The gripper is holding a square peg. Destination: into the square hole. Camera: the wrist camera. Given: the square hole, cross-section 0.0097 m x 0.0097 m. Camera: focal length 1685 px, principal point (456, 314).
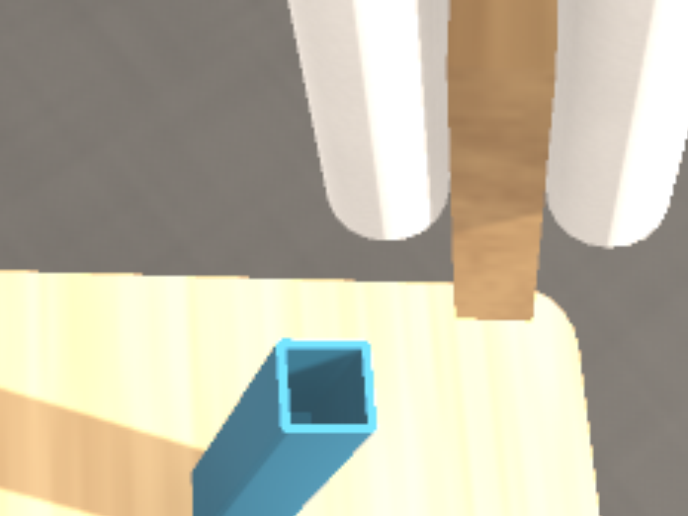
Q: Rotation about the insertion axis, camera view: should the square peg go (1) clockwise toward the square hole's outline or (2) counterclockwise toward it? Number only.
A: 2
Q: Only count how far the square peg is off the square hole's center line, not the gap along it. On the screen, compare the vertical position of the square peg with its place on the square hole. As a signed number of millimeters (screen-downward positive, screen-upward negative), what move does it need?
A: +8 mm
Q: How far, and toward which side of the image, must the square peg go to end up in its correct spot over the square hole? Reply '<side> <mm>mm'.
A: left 15mm
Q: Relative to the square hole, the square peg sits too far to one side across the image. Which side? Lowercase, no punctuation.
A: right
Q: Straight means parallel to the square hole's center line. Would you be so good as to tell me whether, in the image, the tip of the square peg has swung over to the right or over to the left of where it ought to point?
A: It has swung 19° over to the right.
